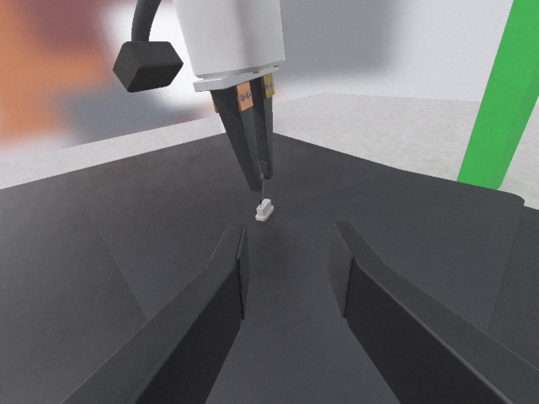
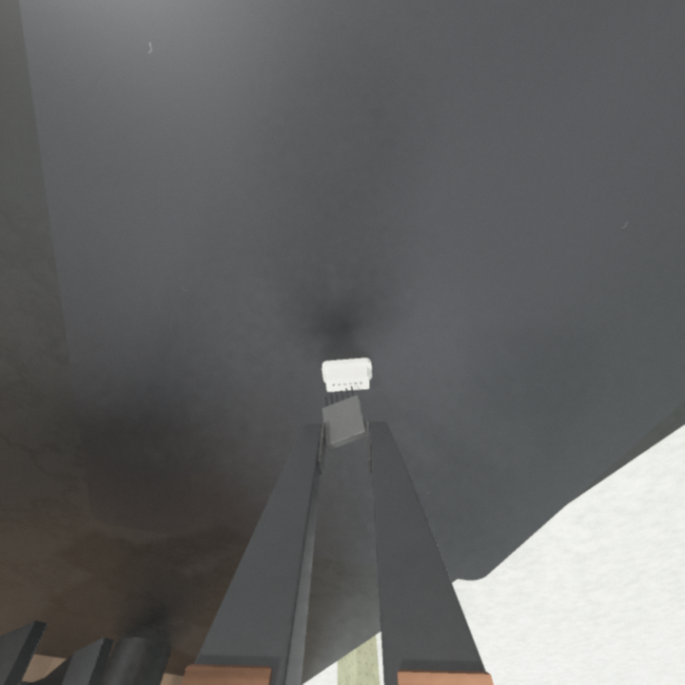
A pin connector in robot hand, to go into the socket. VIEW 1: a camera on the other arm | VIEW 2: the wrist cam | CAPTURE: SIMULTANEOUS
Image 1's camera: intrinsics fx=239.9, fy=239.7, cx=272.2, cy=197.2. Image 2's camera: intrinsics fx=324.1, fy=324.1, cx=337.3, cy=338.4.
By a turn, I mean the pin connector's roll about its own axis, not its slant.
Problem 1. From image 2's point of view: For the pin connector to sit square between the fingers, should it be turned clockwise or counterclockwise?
clockwise
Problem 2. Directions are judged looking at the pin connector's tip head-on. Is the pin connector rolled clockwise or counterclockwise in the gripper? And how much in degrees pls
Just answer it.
17° clockwise
